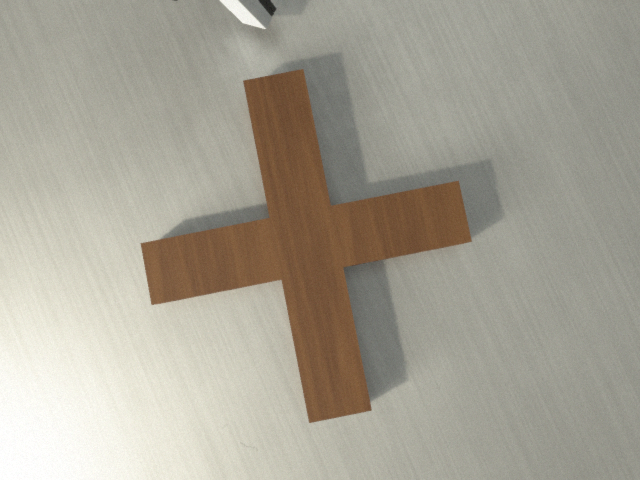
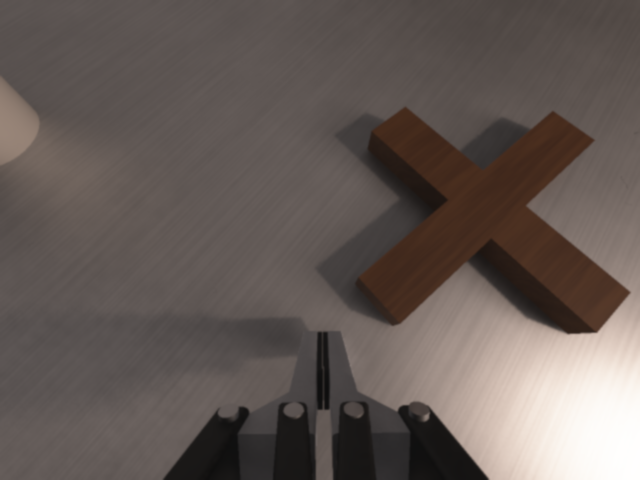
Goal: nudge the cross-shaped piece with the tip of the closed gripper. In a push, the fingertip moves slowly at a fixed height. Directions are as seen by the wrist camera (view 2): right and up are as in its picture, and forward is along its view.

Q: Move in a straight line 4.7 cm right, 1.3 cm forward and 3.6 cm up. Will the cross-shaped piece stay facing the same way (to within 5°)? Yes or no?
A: Yes

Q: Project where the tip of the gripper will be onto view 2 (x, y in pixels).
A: (430, 254)
